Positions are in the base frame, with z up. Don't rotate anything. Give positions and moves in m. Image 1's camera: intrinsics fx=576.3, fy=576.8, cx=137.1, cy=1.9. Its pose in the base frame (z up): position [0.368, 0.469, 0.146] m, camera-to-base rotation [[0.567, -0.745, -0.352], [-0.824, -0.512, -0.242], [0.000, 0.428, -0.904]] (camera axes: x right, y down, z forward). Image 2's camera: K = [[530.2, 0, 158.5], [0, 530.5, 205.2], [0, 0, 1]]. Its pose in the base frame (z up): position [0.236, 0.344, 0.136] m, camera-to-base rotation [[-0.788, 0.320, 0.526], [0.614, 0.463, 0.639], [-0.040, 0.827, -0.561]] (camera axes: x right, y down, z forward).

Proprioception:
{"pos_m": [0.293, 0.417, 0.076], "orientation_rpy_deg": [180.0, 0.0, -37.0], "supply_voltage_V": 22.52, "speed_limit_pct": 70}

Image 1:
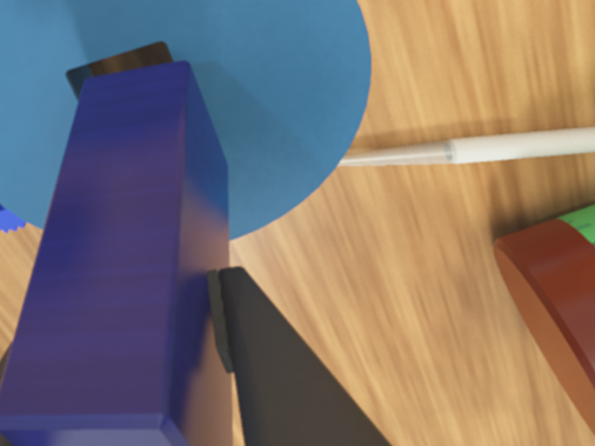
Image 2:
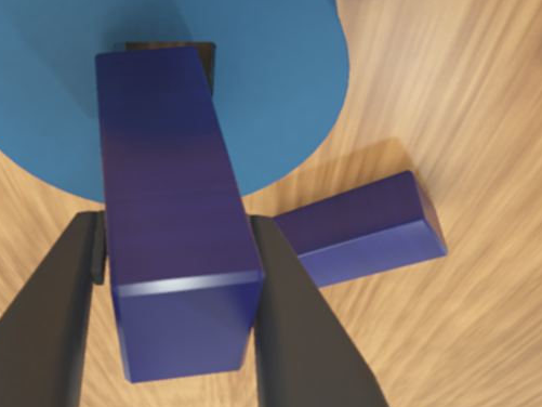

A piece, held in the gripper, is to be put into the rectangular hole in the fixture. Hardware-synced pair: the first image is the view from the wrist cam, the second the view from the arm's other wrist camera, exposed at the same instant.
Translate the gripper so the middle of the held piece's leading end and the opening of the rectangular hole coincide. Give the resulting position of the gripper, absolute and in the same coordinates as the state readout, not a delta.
[0.289, 0.420, 0.072]

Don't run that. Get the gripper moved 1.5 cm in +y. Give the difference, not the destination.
[0.000, 0.015, 0.000]
